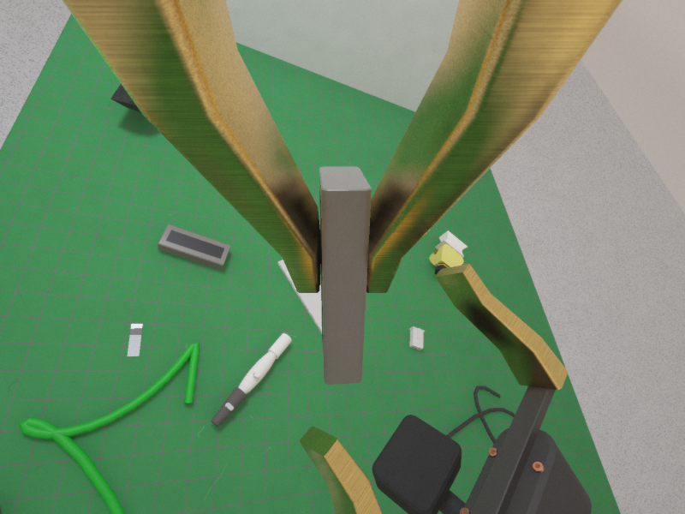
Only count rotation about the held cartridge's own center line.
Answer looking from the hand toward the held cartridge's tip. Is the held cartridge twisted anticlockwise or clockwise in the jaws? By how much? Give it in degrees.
anticlockwise, 5 deg
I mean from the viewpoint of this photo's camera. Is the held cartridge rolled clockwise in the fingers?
no
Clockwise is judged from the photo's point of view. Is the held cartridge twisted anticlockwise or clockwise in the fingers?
anticlockwise
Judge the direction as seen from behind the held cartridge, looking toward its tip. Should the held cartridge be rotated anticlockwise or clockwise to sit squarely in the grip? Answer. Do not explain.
clockwise
